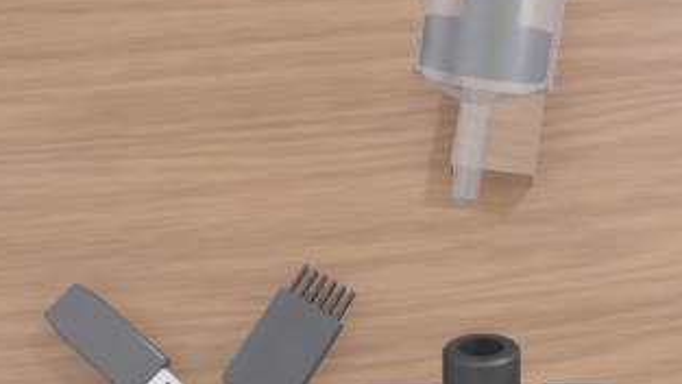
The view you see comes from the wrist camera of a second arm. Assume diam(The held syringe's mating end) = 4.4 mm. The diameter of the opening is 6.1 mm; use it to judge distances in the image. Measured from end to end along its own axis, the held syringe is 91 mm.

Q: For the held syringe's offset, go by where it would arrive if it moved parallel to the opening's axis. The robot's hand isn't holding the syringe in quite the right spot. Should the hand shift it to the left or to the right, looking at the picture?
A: It should shift it to the right.
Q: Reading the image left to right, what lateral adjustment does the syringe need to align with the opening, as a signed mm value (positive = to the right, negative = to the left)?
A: +2.1 mm
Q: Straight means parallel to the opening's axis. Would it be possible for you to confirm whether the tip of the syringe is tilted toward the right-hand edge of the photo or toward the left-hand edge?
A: It is tilted toward the left-hand edge.
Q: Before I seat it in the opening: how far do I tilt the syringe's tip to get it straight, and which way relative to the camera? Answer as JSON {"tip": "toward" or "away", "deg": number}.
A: {"tip": "away", "deg": 3}
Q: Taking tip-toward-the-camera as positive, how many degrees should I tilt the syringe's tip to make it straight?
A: -3 degrees
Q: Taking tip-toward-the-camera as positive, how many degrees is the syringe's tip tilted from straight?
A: 3 degrees
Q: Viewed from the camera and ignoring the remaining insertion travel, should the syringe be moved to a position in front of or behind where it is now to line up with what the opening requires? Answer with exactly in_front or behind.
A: in_front
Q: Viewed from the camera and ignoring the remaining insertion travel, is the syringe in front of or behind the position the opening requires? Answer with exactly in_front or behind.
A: behind
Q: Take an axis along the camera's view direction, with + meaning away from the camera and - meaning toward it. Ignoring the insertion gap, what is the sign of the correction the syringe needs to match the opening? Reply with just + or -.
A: -
